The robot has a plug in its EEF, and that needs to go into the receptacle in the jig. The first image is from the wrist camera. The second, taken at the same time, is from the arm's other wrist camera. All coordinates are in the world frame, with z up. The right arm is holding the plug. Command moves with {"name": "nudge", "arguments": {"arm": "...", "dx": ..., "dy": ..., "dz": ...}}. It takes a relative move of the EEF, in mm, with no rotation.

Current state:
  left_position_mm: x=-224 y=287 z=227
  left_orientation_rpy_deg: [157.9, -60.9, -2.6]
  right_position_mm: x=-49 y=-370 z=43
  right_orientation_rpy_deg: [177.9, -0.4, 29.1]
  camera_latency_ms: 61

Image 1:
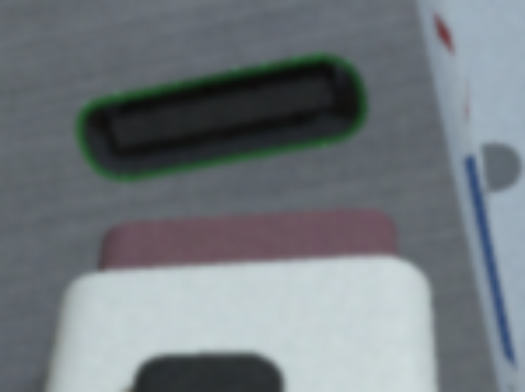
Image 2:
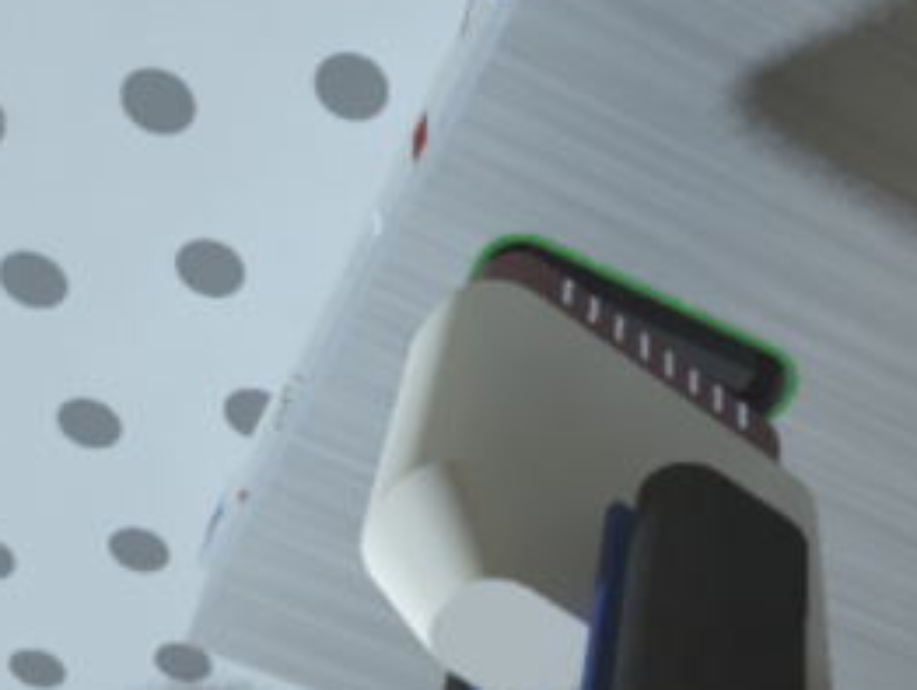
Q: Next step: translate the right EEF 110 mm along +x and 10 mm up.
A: {"name": "nudge", "arguments": {"arm": "right", "dx": 110, "dy": 0, "dz": 10}}
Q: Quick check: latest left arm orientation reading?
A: [157.9, -60.9, -2.6]
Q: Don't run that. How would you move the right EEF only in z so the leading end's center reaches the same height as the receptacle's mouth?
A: {"name": "nudge", "arguments": {"arm": "right", "dx": 0, "dy": 0, "dz": -14}}
